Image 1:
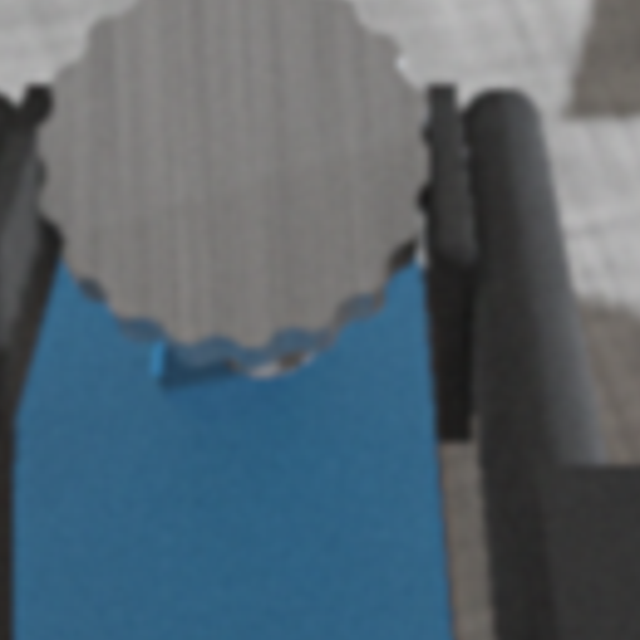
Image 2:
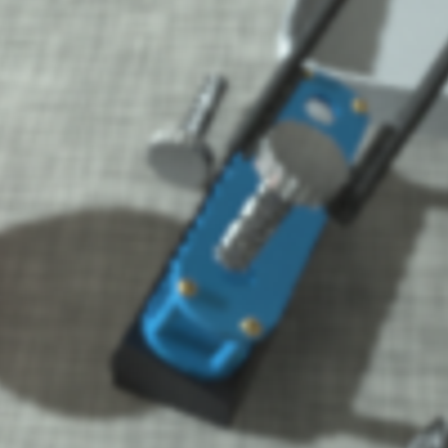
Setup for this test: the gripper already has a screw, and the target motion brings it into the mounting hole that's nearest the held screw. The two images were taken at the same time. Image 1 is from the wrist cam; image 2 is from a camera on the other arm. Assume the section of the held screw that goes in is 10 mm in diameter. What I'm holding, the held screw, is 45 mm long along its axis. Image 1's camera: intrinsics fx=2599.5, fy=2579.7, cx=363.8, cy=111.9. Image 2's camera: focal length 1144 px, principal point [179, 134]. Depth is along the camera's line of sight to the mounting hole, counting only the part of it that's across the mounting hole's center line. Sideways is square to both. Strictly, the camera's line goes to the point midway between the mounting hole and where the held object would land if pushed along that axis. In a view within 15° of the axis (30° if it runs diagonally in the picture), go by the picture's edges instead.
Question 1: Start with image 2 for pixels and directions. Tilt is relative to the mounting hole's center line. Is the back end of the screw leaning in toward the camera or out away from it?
away
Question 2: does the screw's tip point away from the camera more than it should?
no
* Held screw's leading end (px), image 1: [265, 316]
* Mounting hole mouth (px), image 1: [225, 359]
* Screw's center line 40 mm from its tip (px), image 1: [238, 173]
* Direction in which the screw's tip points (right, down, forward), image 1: [0.01, 0.30, 0.96]
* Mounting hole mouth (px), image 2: [238, 270]
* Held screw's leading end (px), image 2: [233, 258]
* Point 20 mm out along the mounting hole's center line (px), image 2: [263, 236]
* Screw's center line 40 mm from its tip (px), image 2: [300, 166]
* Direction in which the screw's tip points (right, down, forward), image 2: [-0.40, 0.66, 0.64]
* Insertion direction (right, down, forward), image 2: [-0.30, 0.54, 0.78]
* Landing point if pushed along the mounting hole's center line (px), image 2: [226, 267]
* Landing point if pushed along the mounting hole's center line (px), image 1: [267, 344]
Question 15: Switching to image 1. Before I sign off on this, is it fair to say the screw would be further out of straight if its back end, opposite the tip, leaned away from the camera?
No
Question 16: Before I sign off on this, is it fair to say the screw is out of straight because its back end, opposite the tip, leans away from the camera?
No
